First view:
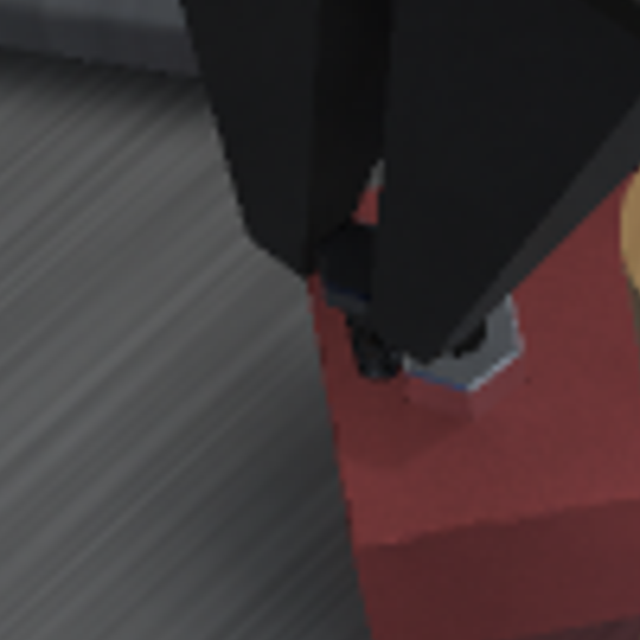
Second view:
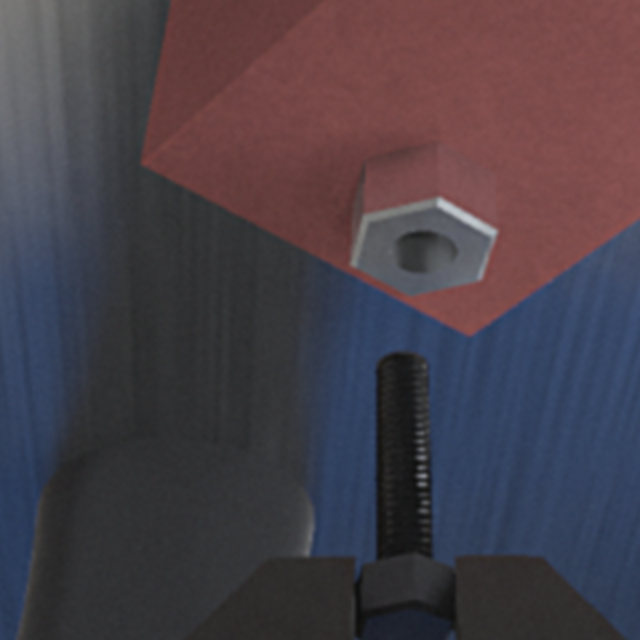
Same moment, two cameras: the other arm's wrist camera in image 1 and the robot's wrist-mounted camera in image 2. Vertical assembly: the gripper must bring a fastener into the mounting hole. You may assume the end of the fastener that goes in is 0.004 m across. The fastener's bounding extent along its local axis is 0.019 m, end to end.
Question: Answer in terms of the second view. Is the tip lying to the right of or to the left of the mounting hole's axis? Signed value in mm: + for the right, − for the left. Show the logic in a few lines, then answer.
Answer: Tip at (402, 364), mounting hole at (423, 252)
Gap along the axis ≈ 4.3 mm
Pushed straight in, it lands at (402, 315)
Its miss has a component of 19.9 px to the left
Scale that way ≈ 13.46 px/mm
Offset = 19.9 / 13.46 = 1.5 mm
=> -1.5
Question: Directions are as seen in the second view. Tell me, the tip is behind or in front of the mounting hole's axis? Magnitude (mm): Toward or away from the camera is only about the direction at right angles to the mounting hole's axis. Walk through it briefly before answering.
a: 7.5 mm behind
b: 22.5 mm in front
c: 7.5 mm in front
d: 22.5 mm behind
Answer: The second view: tip at (402, 364), mounting hole at (423, 252)
The first view: tip at (379, 360), mounting hole at (457, 330)
Let g be the gap along the axis, d the offset away from the second view's camera, and s the offset to the right in the second view
s ≈ -1.5 mm
In the second view it looks 8.0 mm out along the axis: 0.78 g + 0.62 d = 8.0
In the first view it looks -1.6 mm out along the axis: 0.45 g - 0.6 d - 0.66 s = -1.6
Solving: g = 4.3 mm, d = 7.5 mm
=> a
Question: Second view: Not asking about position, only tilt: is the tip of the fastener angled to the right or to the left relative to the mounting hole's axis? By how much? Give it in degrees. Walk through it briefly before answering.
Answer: Tip at (402, 364)
10 mm back along its center line: (403, 492)
If it were straight, that would be at (399, 490)
The difference has a component of 3.9 px to the right
At about 14.57 px/mm, that's 3.9 / 14.57 = 0.3 mm
Its back end leans asin(0.3 / 10) = 2° that way, so its tip points to the left
=> Left, 2°
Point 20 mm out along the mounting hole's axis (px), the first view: (441, 214)
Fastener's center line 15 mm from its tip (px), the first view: (363, 282)
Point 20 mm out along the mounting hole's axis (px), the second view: (422, 508)
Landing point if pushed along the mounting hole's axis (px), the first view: (384, 383)
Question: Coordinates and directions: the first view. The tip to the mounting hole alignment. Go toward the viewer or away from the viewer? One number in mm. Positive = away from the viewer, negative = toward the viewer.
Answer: 3.8
